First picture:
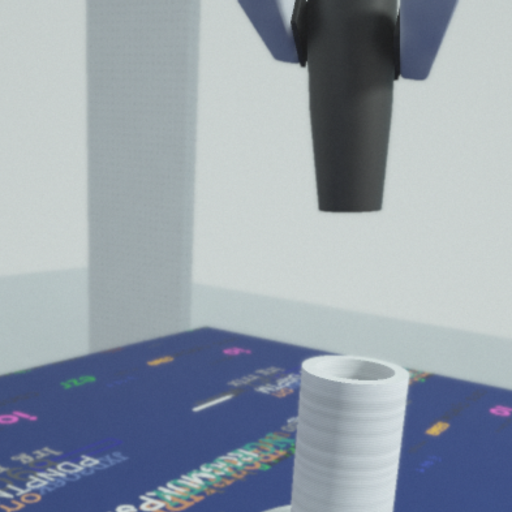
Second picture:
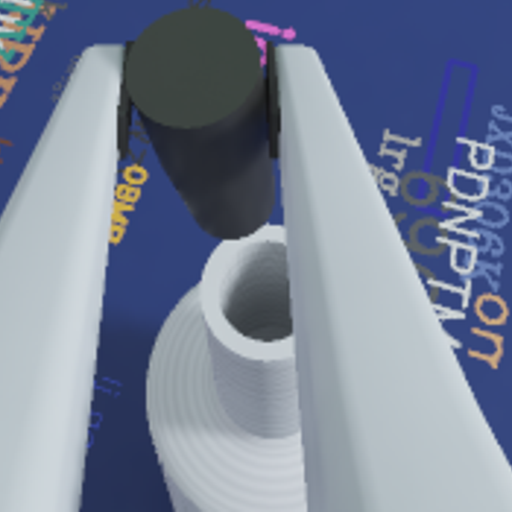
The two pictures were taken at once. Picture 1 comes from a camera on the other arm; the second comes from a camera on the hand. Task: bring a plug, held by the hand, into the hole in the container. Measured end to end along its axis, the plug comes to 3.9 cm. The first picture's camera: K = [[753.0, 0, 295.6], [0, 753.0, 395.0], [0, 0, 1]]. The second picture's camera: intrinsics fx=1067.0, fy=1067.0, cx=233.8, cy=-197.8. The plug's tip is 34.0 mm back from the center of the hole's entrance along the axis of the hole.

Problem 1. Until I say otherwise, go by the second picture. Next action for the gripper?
Swing the plug's back end 5 degrees right, pivoting on its tip. Move the plug 4 mm right. Then slide it straight in.
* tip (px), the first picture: (350, 210)
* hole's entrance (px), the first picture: (355, 369)
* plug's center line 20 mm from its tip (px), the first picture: (350, 107)
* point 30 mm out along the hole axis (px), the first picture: (369, 231)
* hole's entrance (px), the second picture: (267, 289)
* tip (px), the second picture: (232, 197)
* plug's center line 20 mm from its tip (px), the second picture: (213, 135)
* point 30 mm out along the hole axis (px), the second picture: (261, 208)
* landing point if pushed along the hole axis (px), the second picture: (242, 290)
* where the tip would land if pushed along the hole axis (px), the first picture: (335, 366)
